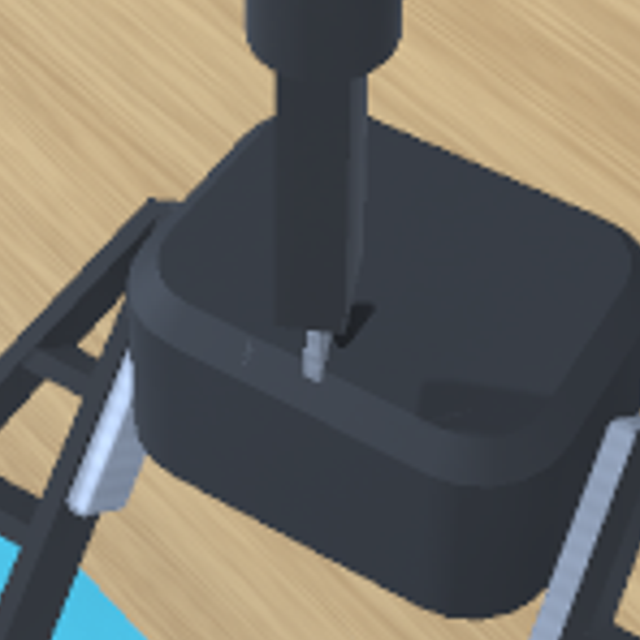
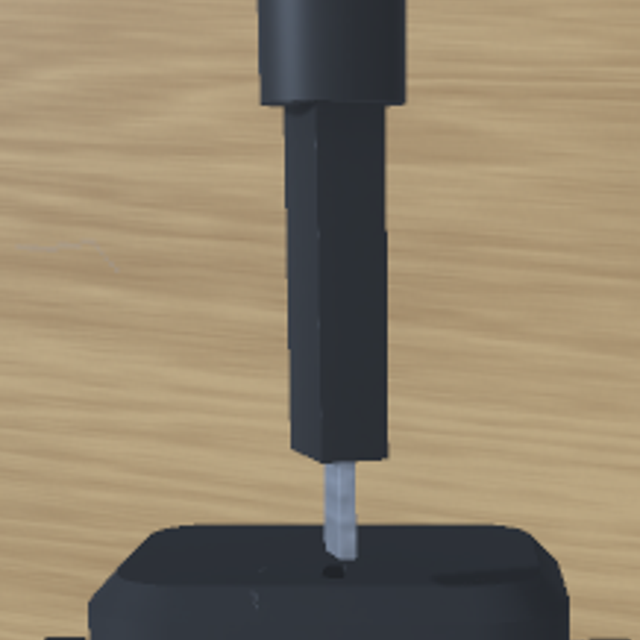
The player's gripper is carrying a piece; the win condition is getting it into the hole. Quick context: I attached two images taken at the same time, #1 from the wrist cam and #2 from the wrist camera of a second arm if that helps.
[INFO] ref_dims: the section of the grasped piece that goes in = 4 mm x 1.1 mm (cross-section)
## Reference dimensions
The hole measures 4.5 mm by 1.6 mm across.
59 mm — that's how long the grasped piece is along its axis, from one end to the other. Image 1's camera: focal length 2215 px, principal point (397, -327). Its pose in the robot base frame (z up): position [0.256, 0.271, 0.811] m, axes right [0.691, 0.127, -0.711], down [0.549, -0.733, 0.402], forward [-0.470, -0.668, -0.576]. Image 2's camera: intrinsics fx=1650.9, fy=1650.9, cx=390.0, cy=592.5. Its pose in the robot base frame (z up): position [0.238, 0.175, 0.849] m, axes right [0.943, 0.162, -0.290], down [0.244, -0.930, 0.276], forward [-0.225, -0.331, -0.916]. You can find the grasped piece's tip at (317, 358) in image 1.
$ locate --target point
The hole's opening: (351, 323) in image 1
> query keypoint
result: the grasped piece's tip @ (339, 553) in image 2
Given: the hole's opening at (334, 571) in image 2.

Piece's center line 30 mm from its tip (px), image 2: (333, 78)
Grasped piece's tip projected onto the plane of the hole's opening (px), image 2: (340, 589)
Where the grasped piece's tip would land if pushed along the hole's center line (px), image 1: (317, 384)
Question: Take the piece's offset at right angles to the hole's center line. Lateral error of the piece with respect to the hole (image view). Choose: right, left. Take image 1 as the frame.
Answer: Left
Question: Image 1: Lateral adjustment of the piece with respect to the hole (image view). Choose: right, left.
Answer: Right
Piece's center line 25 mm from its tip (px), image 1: (322, 72)
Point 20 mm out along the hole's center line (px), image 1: (358, 105)
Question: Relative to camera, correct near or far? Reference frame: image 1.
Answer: Far
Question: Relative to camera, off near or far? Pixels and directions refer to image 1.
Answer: Near
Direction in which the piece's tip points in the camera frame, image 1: [-0.03, 0.85, 0.53]
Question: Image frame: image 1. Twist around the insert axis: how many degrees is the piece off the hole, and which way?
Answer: 22°, counterclockwise
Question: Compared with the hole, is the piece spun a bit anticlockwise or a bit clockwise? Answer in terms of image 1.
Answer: anticlockwise
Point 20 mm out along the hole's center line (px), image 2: (330, 279)
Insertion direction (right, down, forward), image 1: [-0.03, 0.85, 0.53]
